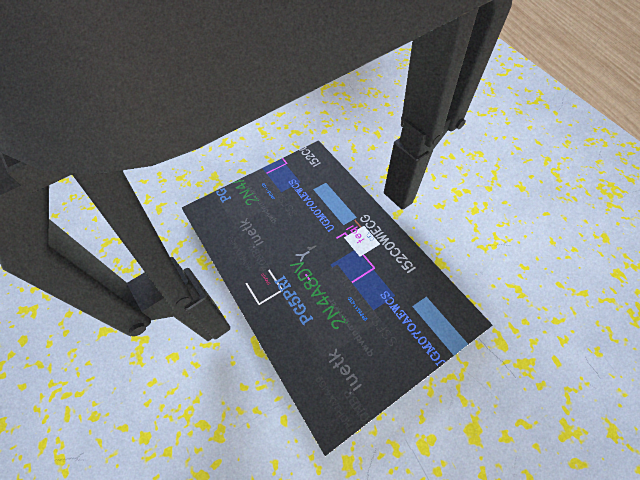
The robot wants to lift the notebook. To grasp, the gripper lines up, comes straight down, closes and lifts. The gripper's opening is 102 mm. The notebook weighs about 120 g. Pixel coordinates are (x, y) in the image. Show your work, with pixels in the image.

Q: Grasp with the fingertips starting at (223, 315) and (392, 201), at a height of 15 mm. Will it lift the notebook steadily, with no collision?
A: Way in: clear.
Between the pads: nothing. They close 3 mm short of it.
Answer: No
